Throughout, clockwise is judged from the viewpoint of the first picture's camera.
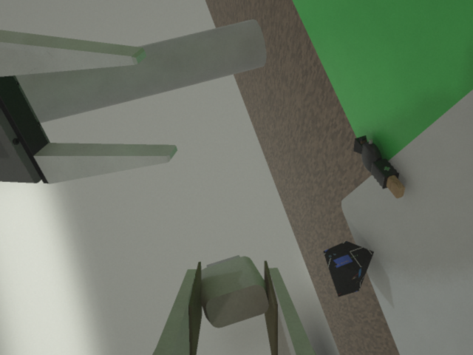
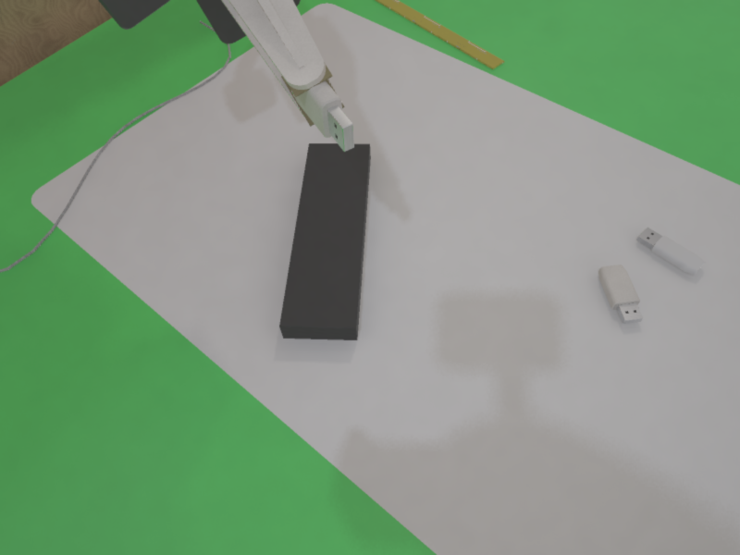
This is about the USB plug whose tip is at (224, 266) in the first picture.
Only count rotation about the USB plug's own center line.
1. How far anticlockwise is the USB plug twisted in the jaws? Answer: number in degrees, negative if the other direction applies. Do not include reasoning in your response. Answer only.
+15
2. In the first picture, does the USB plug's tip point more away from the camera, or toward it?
Away
